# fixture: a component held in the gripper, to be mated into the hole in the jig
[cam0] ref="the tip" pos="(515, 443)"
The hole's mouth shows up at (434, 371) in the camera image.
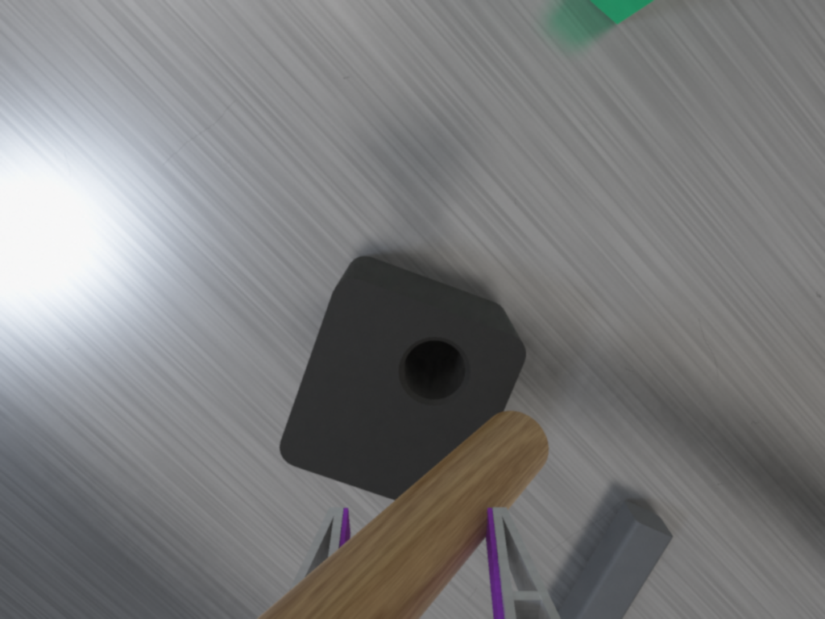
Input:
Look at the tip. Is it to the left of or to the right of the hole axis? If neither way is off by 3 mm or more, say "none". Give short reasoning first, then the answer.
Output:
Tip at (515, 443), hole at (434, 371)
Gap along the axis ≈ 24.1 mm
Pushed straight in, it lands at (502, 407)
Its miss has a component of 59.1 px to the right
Scale that way ≈ 3.72 px/mm
Offset = 59.1 / 3.72 = 15.9 mm
Answer: right
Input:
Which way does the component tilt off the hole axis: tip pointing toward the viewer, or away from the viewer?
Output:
away
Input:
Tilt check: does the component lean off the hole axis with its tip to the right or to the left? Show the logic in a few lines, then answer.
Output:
Tip at (515, 443)
50 mm back along its center line: (413, 547)
If it were straight, that would be at (558, 569)
The difference has a component of 137.0 px to the left
At about 5.92 px/mm, that's 137.0 / 5.92 = 23.1 mm
Its back end leans asin(23.1 / 50) = 28° that way, so its tip points to the right
Answer: right
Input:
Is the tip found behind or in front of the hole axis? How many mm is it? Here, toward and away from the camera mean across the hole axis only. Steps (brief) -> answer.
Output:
Tip at (515, 443), hole at (434, 371)
Gap along the axis ≈ 24.1 mm
Pushed straight in, it lands at (502, 407)
Its miss has a component of 48.9 px away from the viewer
Scale that way ≈ 3.52 px/mm
Offset = 48.9 / 3.52 = 13.9 mm
Answer: behind, 13.9 mm
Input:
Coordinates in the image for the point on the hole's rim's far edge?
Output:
(441, 400)
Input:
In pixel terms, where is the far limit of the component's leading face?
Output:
(520, 476)
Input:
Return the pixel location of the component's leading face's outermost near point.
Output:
(510, 410)
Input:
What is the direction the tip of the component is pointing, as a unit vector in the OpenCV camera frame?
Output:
[0.47, -0.19, 0.86]
